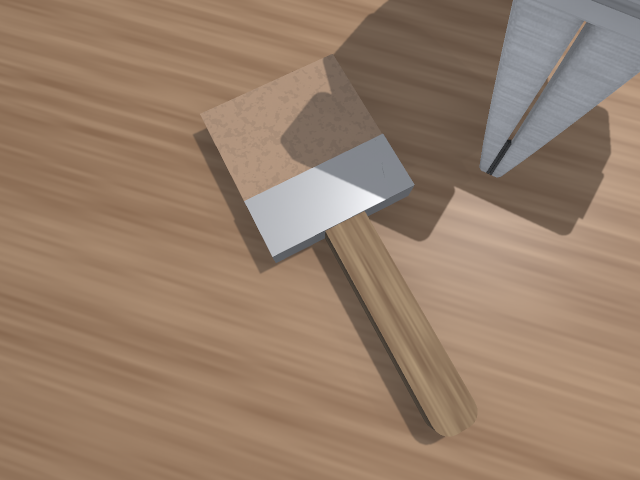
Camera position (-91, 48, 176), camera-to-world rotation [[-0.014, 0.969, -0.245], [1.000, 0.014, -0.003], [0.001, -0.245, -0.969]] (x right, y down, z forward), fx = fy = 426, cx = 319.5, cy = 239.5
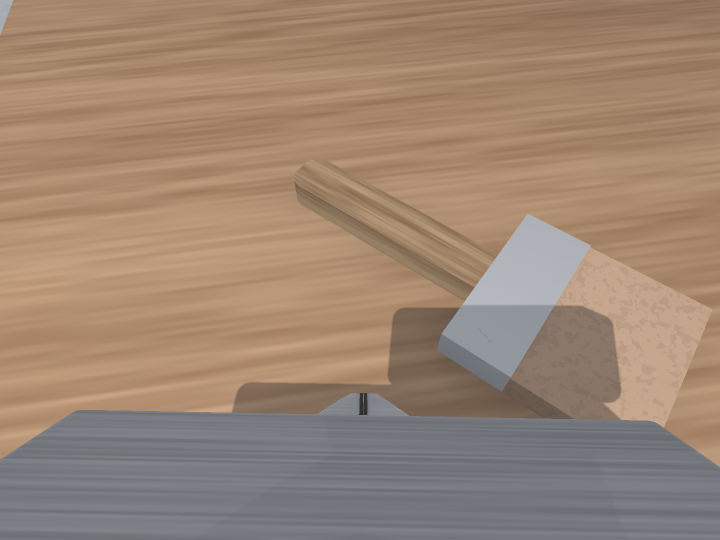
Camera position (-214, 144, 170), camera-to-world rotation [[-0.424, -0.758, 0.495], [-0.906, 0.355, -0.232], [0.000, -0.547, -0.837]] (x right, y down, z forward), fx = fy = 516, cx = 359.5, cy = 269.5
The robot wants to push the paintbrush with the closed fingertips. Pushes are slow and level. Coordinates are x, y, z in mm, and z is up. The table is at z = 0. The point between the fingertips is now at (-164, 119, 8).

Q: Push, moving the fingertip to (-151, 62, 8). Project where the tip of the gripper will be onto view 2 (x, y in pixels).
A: (491, 301)

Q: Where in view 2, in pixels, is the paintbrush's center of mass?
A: (508, 292)

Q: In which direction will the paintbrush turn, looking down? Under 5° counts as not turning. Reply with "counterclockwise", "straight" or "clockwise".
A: straight

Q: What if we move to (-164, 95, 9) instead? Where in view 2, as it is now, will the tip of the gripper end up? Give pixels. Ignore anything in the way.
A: (427, 368)

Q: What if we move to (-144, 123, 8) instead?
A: (327, 351)

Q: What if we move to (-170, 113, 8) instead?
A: (387, 408)

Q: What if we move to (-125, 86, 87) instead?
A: (417, 97)

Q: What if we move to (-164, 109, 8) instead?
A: (391, 386)
